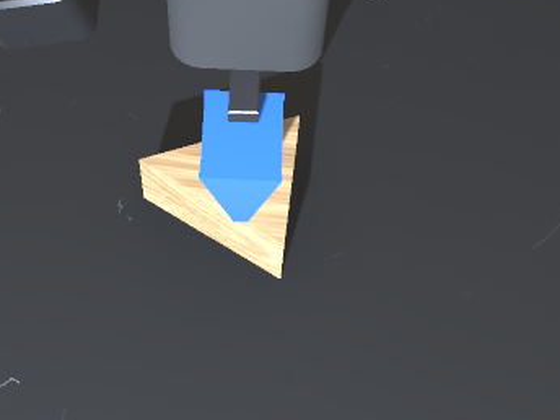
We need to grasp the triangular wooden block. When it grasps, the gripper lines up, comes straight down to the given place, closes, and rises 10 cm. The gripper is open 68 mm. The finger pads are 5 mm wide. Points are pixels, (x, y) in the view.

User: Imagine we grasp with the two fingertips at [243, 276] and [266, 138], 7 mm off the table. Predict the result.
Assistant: It's held firmly, and lifts cleanly.
